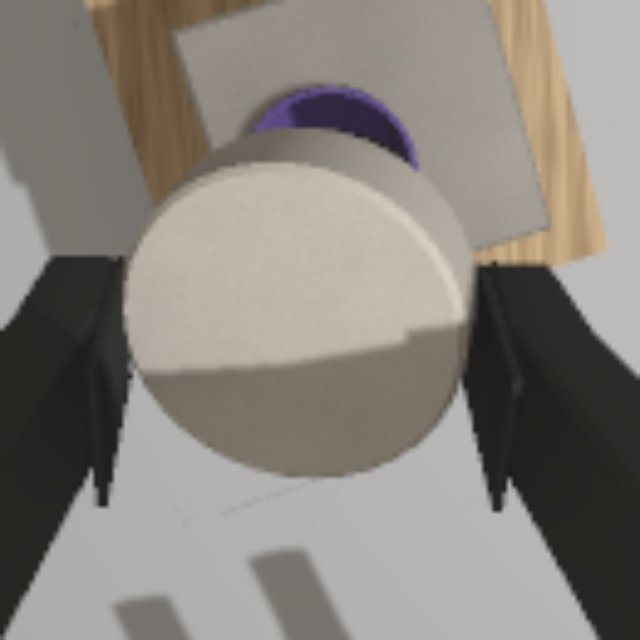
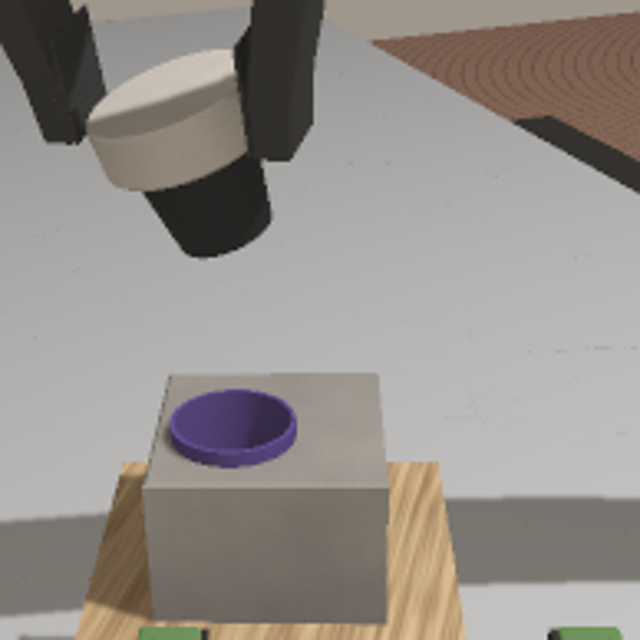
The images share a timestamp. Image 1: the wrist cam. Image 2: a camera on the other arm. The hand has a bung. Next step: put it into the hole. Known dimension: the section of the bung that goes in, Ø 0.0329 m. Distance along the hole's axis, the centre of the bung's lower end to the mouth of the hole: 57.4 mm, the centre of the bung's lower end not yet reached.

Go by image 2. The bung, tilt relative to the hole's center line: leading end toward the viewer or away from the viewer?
away
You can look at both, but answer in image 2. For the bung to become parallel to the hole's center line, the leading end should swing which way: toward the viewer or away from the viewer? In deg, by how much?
toward, 7°
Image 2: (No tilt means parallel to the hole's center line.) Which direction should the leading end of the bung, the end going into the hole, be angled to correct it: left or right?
left
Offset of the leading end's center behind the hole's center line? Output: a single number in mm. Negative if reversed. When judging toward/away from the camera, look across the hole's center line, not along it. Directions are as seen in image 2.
2.3
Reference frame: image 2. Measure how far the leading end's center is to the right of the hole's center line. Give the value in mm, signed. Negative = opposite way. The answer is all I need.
0.7
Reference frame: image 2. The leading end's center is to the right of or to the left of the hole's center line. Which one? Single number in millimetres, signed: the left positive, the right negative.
-0.7
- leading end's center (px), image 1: [347, 209]
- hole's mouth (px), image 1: [330, 174]
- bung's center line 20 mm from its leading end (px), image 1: [321, 262]
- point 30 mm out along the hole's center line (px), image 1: [338, 197]
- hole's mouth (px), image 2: [232, 419]
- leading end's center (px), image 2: [226, 229]
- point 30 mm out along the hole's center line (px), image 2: [228, 325]
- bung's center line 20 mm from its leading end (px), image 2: [199, 166]
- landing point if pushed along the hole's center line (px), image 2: [235, 415]
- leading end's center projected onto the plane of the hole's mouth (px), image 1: [329, 162]
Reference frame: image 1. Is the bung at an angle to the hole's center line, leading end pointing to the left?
no
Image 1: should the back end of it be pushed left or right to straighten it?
right
